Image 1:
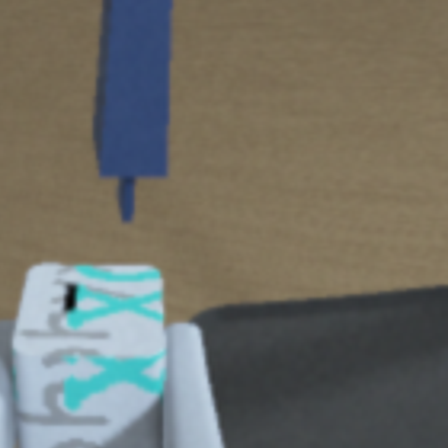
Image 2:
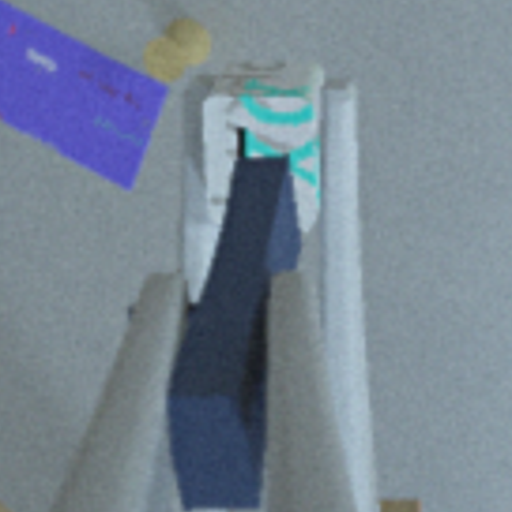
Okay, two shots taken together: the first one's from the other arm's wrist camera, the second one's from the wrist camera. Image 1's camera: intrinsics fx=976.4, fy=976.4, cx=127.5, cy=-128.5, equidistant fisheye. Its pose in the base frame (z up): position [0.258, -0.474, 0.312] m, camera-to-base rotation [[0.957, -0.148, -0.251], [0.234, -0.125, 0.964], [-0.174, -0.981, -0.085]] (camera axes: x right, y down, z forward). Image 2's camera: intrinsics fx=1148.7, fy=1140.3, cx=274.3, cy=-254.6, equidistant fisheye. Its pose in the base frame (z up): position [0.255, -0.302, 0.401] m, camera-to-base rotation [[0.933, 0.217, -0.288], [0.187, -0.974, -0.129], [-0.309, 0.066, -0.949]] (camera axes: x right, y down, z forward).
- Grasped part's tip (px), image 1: (124, 210)
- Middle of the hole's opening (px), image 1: (70, 297)
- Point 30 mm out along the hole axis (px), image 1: (66, 50)
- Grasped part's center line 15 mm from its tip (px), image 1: (131, 84)
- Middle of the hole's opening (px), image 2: (242, 149)
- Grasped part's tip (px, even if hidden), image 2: (273, 180)
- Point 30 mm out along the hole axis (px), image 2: (201, 241)
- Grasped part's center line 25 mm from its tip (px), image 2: (253, 268)
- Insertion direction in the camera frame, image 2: [0.14, -0.05, 0.99]
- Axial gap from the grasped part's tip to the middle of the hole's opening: 11.3 mm
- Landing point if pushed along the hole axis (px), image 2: (284, 149)
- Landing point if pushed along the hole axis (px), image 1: (124, 296)
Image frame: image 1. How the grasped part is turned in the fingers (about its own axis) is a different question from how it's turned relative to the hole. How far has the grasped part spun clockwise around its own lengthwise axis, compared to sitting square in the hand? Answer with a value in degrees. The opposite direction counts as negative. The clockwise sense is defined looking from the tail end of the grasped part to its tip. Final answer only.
-6
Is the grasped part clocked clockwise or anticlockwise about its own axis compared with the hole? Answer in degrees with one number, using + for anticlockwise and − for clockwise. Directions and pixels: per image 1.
+6
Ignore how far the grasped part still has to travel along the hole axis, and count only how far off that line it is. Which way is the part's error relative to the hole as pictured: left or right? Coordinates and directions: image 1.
Right
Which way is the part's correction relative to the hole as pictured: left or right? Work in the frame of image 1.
Left
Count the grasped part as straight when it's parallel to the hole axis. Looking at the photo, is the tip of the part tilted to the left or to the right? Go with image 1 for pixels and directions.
To the left.
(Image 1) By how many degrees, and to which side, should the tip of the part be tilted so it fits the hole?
3° to the right
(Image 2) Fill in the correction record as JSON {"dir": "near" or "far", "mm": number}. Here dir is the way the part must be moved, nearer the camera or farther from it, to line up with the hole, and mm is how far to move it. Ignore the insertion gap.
{"dir": "far", "mm": 2.5}
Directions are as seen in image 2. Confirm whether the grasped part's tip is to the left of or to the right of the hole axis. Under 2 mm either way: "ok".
Right
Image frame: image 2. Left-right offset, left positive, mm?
-5.7 mm
